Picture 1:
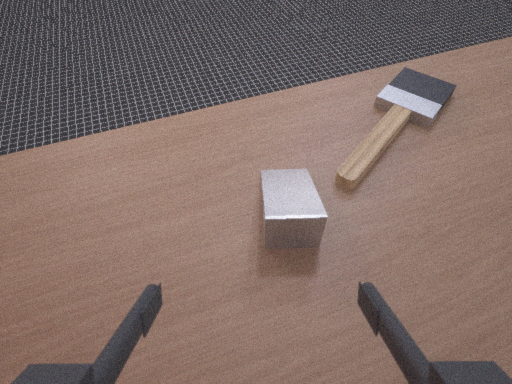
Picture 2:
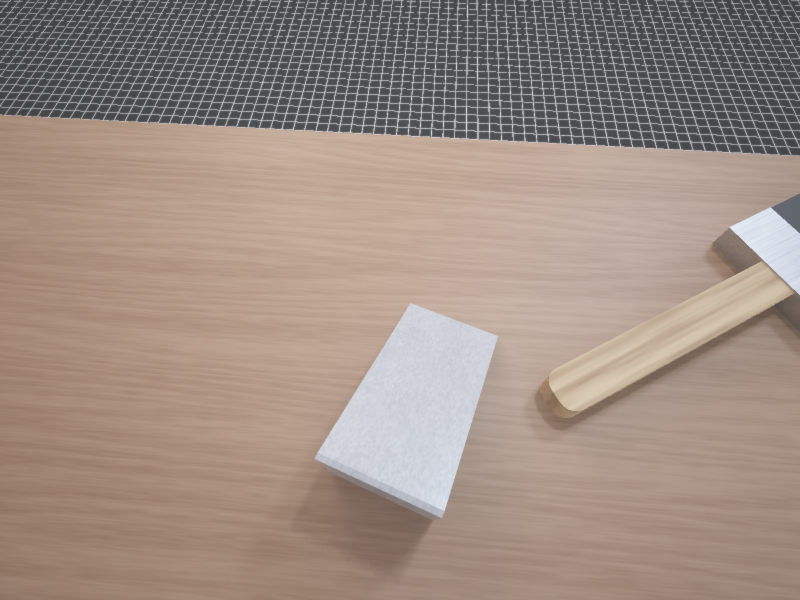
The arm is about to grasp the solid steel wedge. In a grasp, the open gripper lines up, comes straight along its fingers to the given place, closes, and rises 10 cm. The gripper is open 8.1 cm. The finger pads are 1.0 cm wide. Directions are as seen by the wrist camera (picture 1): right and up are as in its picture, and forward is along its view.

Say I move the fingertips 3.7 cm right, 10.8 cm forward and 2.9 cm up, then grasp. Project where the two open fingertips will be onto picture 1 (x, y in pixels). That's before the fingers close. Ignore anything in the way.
[252, 209] and [363, 208]

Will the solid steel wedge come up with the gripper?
Yes.

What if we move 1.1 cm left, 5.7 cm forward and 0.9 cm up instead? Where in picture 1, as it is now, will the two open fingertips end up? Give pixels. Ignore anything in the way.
[169, 248] and [309, 247]

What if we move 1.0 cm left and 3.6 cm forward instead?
[162, 272] and [317, 271]

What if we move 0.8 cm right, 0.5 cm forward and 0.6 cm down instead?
[184, 304] and [374, 303]

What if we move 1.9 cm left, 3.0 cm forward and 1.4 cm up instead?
[139, 247] and [300, 246]
